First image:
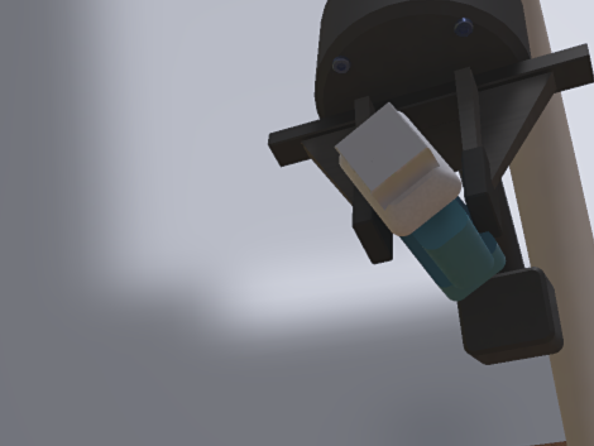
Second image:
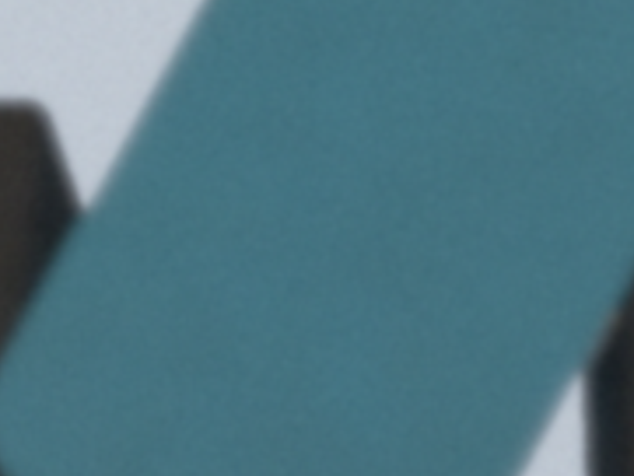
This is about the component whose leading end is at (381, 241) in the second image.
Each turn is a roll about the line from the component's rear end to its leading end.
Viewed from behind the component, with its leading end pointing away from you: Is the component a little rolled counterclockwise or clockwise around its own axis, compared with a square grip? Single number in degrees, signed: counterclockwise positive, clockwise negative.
-28
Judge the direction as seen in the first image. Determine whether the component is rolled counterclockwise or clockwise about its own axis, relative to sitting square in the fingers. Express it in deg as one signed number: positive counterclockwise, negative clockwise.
28
